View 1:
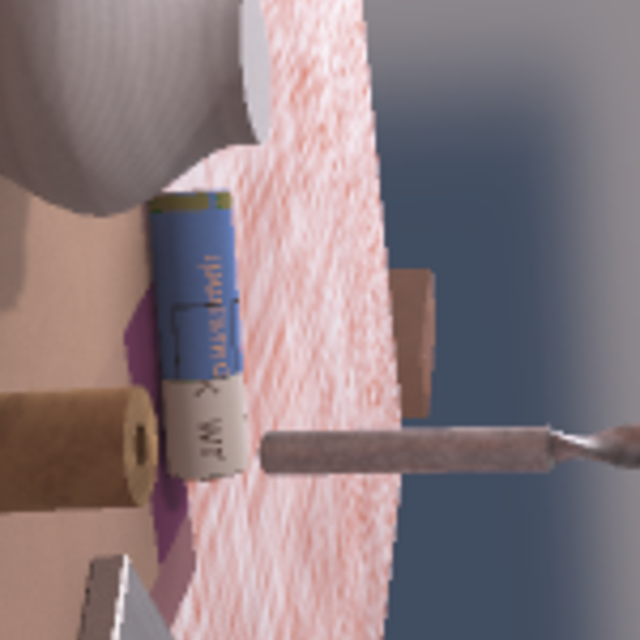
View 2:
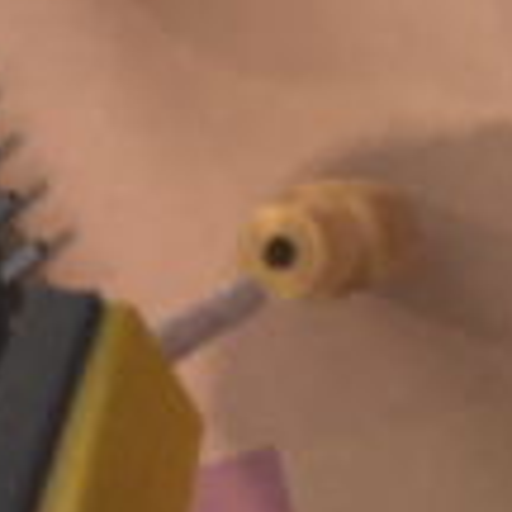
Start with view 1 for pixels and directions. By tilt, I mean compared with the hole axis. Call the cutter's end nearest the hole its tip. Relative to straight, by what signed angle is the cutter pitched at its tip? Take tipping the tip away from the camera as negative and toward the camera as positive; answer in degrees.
-5°
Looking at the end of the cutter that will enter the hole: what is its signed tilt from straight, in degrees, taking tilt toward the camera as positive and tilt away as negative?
-5°
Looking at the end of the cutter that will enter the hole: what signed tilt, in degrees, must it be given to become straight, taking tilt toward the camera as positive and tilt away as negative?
5°
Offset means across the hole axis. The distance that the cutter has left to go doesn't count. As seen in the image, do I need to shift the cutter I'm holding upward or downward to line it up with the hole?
upward
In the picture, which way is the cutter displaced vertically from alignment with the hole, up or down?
Down
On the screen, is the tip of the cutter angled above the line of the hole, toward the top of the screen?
Yes
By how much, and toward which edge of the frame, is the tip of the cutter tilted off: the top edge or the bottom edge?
2° toward the top edge
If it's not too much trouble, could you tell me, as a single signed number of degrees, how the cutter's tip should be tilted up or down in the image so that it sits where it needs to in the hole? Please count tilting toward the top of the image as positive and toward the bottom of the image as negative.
-2°
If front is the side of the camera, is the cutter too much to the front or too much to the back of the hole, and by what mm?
Too much to the front, 2.9 mm.
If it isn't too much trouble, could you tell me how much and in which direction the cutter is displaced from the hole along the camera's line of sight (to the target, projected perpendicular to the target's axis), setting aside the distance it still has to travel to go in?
2.9 mm toward the camera
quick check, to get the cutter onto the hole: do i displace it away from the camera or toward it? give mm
away from the camera, 2.9 mm
